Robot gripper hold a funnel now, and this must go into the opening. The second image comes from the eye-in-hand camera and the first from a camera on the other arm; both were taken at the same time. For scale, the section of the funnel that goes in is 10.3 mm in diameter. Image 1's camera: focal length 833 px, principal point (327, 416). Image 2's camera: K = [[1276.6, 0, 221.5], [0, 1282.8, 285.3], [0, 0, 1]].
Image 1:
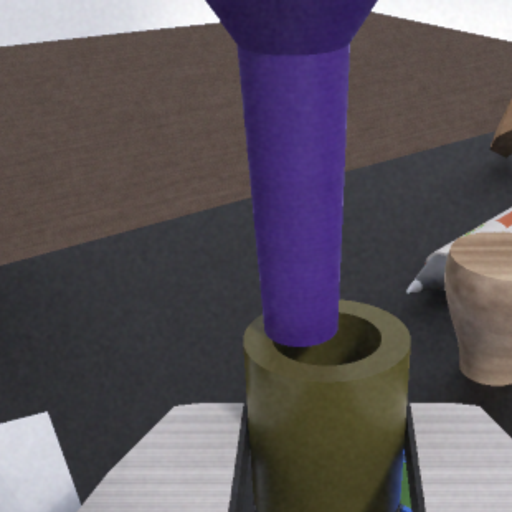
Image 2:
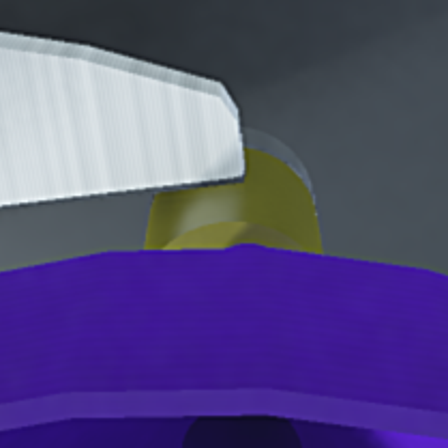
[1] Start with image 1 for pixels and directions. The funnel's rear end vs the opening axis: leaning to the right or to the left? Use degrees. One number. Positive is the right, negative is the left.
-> -0.3

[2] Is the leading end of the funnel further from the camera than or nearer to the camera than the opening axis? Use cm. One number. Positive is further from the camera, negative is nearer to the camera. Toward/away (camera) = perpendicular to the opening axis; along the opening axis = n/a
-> 0.2

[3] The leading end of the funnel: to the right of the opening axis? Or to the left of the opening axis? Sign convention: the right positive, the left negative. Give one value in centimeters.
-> -0.3

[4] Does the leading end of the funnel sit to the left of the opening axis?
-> Yes

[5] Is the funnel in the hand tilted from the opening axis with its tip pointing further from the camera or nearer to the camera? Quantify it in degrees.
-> 1.5° further
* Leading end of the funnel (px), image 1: (301, 327)
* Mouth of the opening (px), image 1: (327, 337)
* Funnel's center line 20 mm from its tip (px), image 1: (296, 149)
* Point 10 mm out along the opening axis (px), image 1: (327, 252)
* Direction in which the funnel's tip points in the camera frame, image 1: [0.00, 0.81, 0.59]
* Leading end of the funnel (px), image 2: (248, 284)
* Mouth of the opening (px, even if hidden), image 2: (233, 313)
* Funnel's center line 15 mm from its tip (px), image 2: (245, 359)
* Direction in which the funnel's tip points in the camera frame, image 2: [0.03, -0.41, 0.91]
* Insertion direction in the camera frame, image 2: [0.01, -0.41, 0.91]
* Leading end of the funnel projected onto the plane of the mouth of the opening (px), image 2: (248, 283)
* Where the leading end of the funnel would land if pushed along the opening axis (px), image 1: (301, 329)
